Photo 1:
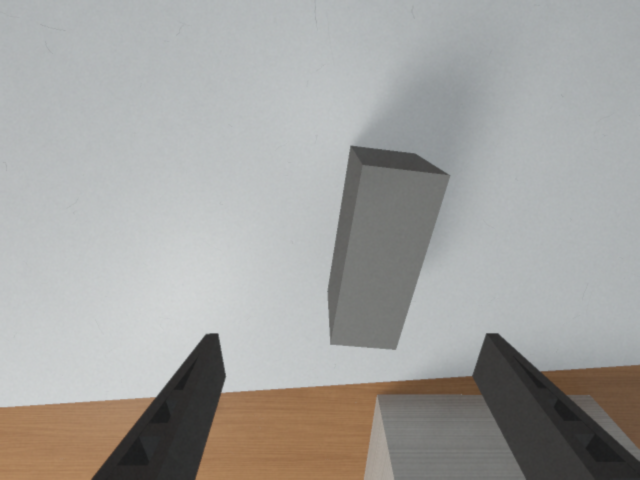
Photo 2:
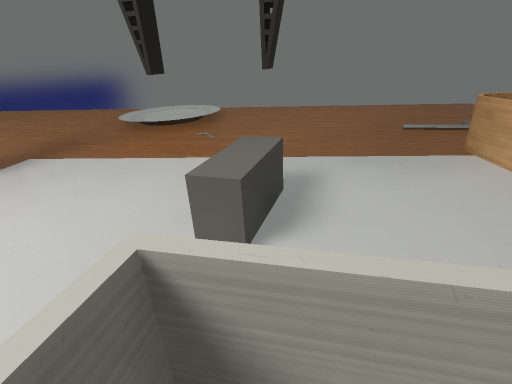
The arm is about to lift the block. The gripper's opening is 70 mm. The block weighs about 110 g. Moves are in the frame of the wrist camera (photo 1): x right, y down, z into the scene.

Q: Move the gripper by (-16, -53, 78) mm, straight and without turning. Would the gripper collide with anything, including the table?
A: Yes

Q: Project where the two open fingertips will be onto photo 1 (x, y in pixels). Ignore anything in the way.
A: (238, 198) and (371, 199)

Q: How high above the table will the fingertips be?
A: 1 mm
